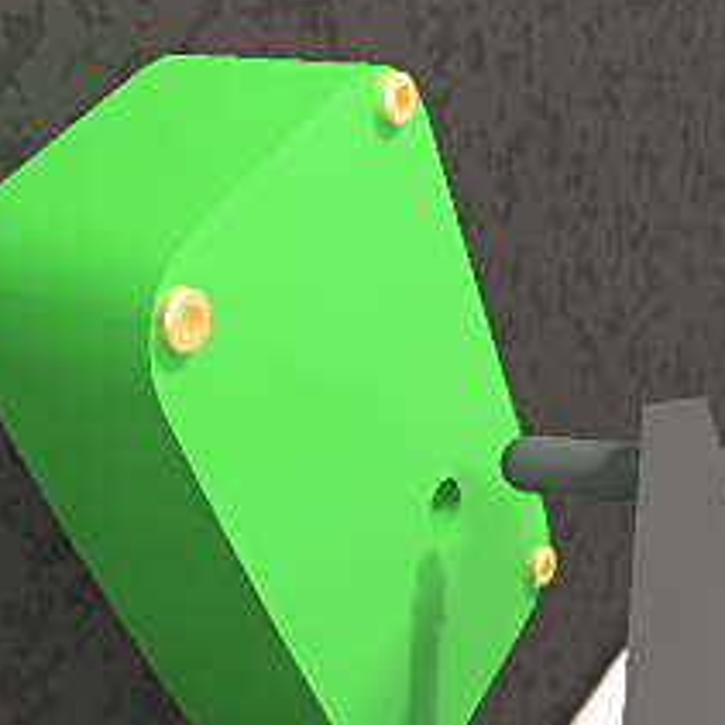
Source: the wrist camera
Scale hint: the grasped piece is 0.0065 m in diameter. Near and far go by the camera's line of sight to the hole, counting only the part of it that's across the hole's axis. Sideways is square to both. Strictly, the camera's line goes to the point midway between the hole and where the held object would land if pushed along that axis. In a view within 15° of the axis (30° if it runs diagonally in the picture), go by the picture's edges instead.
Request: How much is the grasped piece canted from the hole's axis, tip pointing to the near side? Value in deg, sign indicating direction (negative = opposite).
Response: -6
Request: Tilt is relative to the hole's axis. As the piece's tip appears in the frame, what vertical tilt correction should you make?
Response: Tip tilted up
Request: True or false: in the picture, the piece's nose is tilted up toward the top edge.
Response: False
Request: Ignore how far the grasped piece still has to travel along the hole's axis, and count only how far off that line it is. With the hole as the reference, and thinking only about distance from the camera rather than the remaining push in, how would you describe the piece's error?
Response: Closer to the camera than the target
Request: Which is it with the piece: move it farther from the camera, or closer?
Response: Move it farther from the camera, 5.3 mm.
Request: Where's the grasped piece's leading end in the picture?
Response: (505, 461)
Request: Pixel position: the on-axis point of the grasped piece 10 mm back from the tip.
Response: (583, 469)
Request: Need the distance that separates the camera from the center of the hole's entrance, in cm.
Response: 15.8 cm
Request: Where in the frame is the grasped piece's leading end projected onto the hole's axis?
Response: (513, 520)
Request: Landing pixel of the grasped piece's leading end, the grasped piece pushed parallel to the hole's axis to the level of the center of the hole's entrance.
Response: (435, 447)
